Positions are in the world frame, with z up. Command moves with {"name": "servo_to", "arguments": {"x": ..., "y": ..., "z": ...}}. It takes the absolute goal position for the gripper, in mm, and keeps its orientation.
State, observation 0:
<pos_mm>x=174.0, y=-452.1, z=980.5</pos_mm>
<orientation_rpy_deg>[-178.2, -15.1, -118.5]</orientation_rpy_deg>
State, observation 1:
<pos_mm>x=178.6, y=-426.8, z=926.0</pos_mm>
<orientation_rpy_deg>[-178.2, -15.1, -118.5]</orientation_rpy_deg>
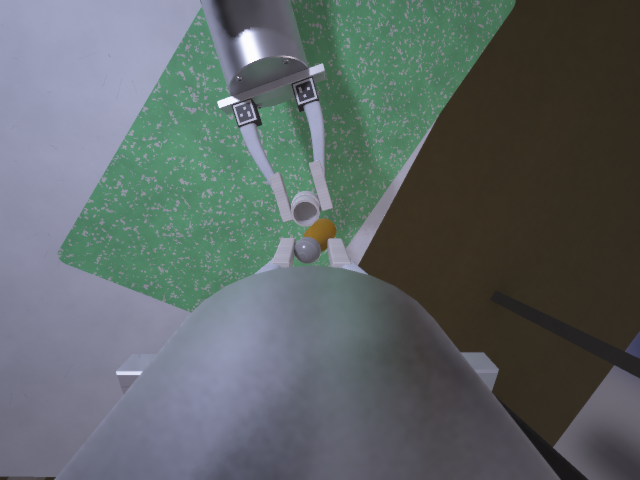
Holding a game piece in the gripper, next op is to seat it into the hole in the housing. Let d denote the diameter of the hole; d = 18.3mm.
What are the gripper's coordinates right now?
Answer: x=178.6, y=-426.8, z=926.0
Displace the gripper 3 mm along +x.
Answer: {"name": "servo_to", "arguments": {"x": 181.6, "y": -426.8, "z": 926.0}}
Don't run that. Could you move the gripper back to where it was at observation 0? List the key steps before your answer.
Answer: Now at x=178.6, y=-426.8, z=926.0
Move by x=-4.6, y=-25.3, z=54.5
x: 178.6 - 4.6 = 174.0
y: -426.8 - 25.3 = -452.1
z: 926.0 + 54.5 = 980.5
Final answer: {"name": "servo_to", "arguments": {"x": 174.0, "y": -452.1, "z": 980.5}}
